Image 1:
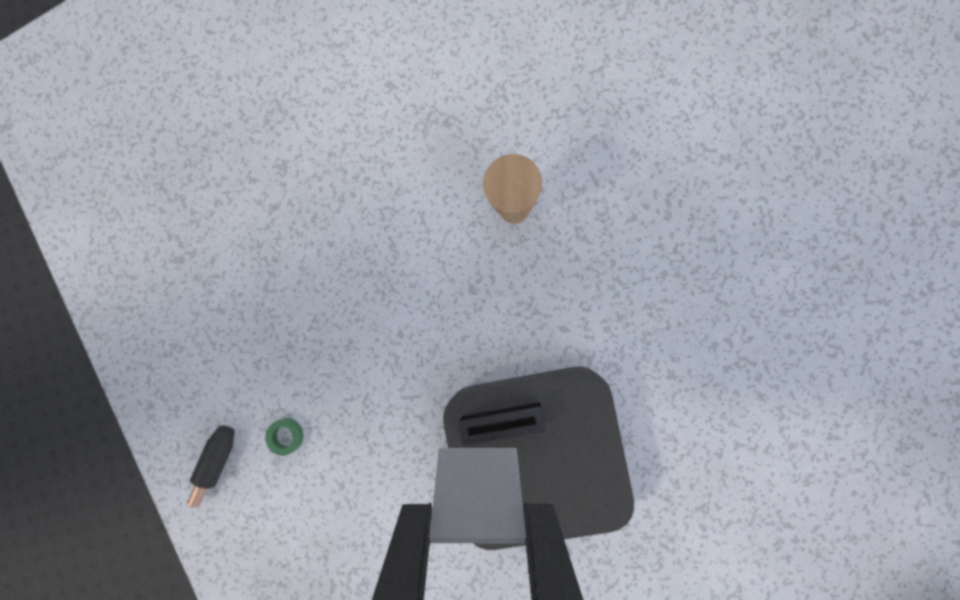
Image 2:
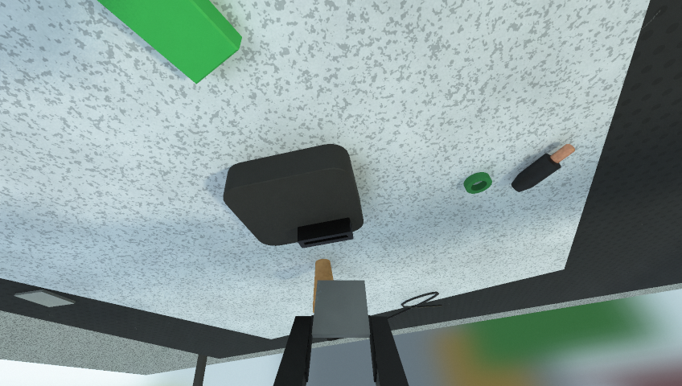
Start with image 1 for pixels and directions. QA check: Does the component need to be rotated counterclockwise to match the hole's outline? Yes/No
Yes
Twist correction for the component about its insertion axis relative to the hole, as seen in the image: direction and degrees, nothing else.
counterclockwise 12°
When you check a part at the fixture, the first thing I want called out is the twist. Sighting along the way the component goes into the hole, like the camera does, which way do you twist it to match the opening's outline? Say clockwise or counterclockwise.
counterclockwise
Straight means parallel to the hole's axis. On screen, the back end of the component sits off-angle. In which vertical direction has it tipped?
Down
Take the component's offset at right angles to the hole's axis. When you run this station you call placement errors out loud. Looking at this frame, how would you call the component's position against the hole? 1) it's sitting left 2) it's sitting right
1
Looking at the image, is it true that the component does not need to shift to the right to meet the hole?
No
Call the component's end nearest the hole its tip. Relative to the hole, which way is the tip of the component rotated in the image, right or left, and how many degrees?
Left, 5 degrees
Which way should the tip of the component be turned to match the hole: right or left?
Right
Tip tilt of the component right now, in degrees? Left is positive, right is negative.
+5°
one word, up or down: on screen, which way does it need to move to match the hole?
up
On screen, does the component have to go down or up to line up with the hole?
Up
